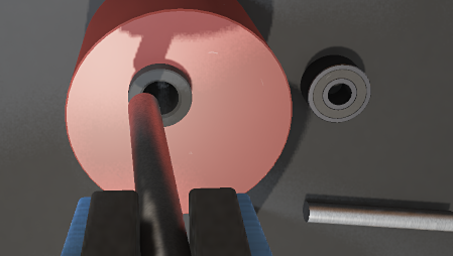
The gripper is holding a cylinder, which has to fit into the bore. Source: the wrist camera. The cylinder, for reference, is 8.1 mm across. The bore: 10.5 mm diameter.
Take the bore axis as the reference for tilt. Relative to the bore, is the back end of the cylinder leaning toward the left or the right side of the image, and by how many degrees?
Toward the right side, 3 degrees
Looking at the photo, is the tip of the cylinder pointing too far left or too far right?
It's pointing too far left.
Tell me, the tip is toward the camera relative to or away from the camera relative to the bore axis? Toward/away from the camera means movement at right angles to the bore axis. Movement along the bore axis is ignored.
Toward
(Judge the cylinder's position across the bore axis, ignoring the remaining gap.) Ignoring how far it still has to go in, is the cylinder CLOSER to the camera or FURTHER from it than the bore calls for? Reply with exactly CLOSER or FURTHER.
CLOSER
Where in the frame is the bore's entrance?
(160, 99)
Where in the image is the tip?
(143, 107)
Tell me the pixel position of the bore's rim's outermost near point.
(159, 82)
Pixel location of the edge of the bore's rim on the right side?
(179, 98)
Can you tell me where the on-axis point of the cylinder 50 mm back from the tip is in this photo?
(163, 238)
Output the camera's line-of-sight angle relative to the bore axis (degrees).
26°
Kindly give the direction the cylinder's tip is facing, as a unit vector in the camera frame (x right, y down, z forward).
[-0.08, -0.29, 0.95]
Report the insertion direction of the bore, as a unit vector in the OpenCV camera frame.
[-0.02, -0.29, 0.96]
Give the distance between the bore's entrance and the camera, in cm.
15.3 cm
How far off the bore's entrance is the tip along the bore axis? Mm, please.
11 mm
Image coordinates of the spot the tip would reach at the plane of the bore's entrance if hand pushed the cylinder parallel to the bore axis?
(143, 89)
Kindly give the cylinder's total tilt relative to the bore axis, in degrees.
3°
